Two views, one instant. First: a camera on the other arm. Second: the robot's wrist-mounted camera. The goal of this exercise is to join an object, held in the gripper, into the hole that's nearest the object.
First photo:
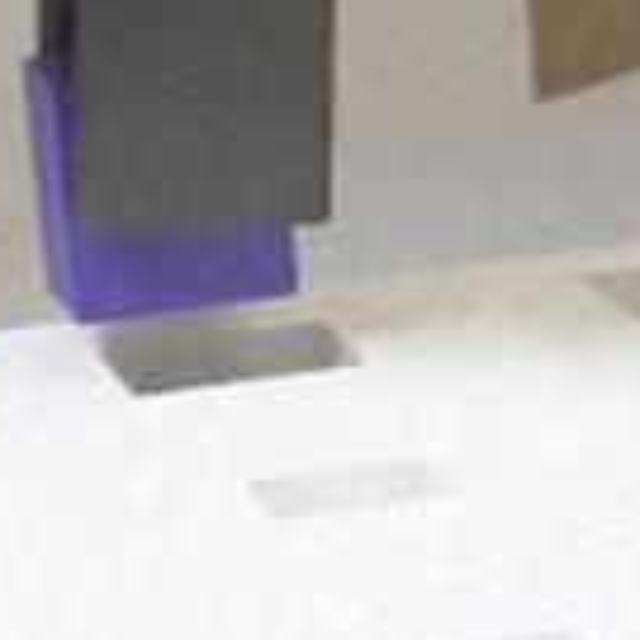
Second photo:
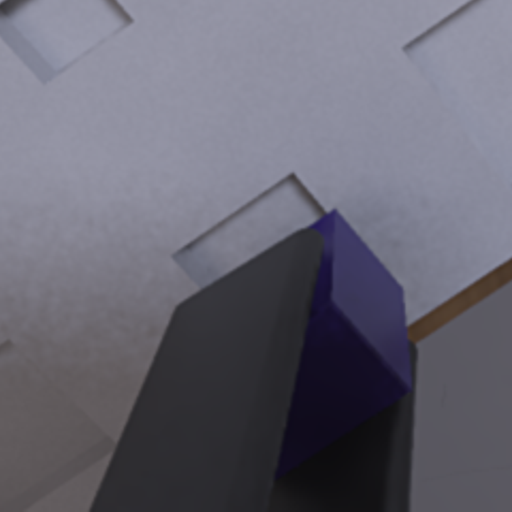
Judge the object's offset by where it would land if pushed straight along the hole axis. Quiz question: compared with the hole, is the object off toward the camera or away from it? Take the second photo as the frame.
Away from it
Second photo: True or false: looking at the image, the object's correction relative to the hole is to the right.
False
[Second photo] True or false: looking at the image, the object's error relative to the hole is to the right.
True
